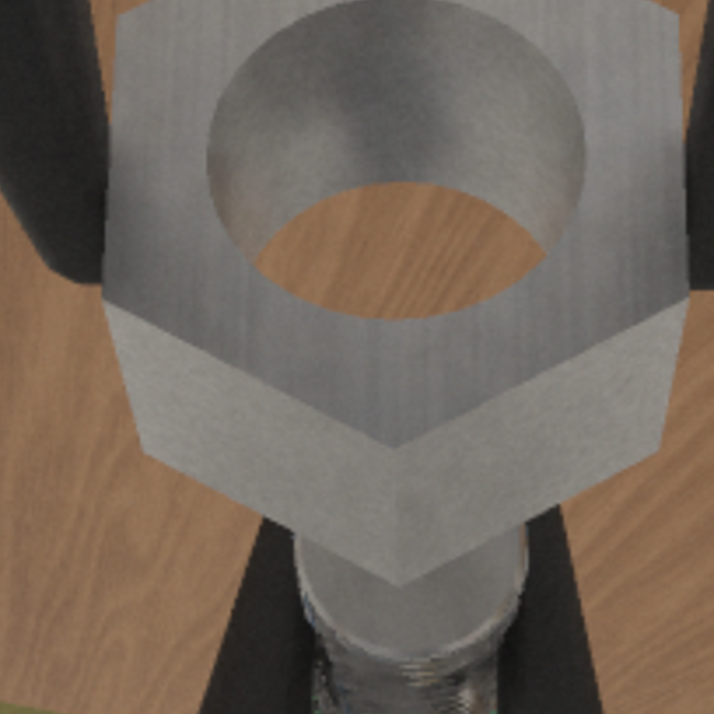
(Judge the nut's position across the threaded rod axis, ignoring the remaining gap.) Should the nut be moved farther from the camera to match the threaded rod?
No
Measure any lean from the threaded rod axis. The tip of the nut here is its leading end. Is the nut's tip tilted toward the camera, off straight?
Yes.
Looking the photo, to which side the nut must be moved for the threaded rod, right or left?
Right
